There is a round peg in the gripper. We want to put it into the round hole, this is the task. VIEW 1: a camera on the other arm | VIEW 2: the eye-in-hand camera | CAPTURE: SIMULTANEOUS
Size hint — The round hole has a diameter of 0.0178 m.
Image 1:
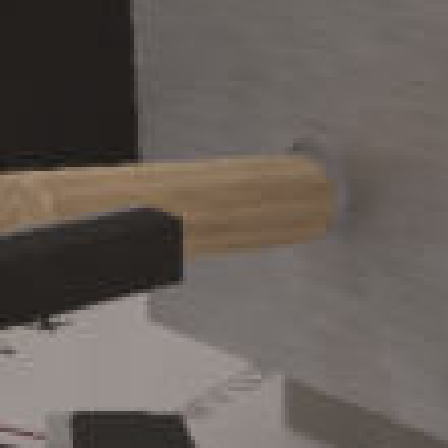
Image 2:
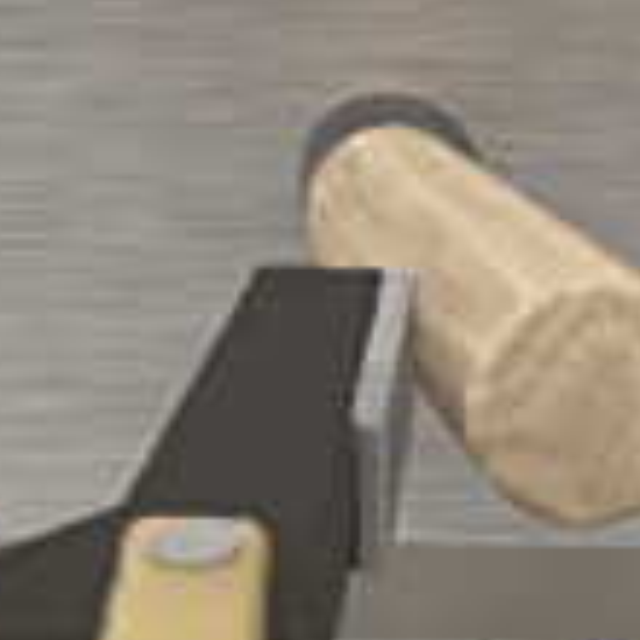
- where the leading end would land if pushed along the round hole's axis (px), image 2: (394, 194)
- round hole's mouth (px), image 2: (389, 181)
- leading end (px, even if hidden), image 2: (390, 209)
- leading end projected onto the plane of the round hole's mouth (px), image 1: (316, 195)
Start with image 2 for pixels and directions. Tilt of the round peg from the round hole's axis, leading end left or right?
left
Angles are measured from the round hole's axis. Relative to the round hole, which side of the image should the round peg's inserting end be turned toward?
Right
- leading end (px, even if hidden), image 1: (299, 199)
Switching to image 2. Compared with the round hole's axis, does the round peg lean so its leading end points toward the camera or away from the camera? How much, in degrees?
away, 13.3 degrees
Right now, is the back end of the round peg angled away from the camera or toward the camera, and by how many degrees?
Toward the camera, 13.3 degrees
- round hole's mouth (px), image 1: (314, 187)
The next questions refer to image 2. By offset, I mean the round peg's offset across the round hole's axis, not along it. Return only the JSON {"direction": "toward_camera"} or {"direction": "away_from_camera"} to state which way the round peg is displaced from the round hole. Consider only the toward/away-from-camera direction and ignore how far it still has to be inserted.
{"direction": "away_from_camera"}
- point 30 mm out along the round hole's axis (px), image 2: (362, 299)
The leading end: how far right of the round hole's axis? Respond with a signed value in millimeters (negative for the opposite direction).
+1
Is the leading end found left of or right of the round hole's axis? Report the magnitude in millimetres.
right, 1 mm
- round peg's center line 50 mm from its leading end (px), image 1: (120, 216)
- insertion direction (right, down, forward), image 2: [-0.02, -0.32, 0.95]
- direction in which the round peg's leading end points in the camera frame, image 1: [0.68, -0.11, 0.72]
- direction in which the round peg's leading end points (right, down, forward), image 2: [-0.26, -0.14, 0.95]
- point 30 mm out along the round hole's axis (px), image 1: (183, 220)
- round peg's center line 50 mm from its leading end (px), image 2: (506, 318)
